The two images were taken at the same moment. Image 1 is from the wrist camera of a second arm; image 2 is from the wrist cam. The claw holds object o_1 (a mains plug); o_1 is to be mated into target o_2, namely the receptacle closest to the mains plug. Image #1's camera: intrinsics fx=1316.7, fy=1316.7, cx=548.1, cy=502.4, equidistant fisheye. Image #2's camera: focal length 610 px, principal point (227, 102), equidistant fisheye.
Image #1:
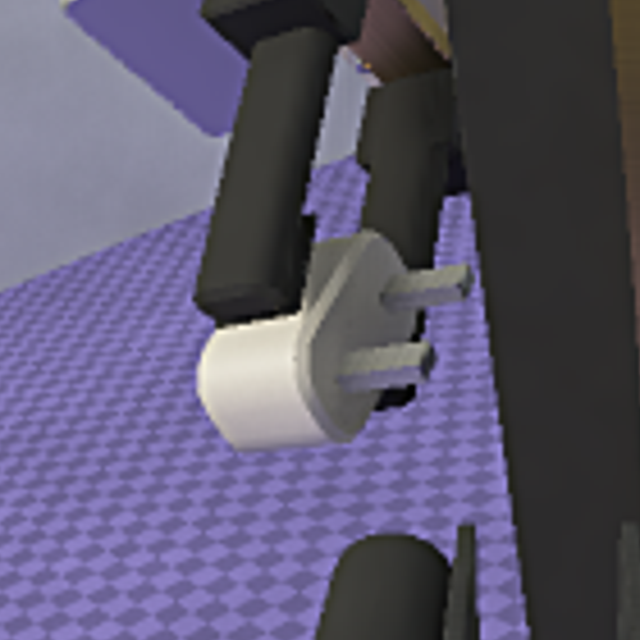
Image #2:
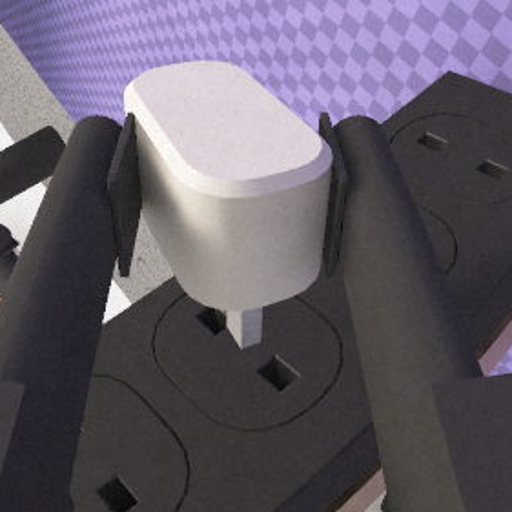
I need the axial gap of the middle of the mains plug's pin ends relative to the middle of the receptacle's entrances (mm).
20.4 mm

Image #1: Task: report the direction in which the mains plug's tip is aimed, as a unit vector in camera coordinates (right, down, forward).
[0.90, -0.06, -0.44]

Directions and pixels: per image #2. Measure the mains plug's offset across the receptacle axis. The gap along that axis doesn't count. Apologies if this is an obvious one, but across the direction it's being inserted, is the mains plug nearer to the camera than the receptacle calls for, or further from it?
nearer

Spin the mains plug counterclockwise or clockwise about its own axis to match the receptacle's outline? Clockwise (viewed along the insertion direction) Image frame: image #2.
counterclockwise

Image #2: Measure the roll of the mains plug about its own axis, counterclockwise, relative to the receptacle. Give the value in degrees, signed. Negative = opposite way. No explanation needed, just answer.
-16

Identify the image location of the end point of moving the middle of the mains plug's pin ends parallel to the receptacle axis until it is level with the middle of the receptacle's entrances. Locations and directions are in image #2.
(235, 353)

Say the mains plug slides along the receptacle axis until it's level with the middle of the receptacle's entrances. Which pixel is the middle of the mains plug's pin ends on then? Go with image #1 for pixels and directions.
(560, 324)

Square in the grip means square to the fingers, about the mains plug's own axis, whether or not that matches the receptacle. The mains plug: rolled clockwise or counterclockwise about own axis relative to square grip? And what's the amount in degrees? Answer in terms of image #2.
counterclockwise, 24°

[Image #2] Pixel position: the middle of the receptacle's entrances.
(244, 345)

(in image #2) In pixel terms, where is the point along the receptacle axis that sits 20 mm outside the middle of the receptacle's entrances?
(231, 290)

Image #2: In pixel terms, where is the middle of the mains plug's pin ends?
(220, 298)

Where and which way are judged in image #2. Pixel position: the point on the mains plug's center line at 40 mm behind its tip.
(218, 122)

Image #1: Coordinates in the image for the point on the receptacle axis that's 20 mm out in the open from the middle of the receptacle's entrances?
(454, 336)

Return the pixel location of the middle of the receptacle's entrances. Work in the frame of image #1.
(561, 341)

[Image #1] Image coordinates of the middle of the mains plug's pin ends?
(450, 319)

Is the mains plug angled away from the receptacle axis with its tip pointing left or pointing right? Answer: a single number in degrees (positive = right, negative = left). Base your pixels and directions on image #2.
-10

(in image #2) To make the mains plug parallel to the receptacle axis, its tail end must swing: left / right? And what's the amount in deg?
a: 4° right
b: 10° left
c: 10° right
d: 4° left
b

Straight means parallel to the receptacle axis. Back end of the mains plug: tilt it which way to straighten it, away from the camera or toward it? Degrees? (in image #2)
Toward the camera, 5°

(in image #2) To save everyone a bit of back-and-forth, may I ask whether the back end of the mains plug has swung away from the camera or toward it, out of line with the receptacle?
Away

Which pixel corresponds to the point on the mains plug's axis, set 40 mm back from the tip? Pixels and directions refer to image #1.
(269, 348)

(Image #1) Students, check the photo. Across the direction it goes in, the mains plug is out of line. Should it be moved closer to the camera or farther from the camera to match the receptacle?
Farther

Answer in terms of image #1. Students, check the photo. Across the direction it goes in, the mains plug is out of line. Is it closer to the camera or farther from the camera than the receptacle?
Closer
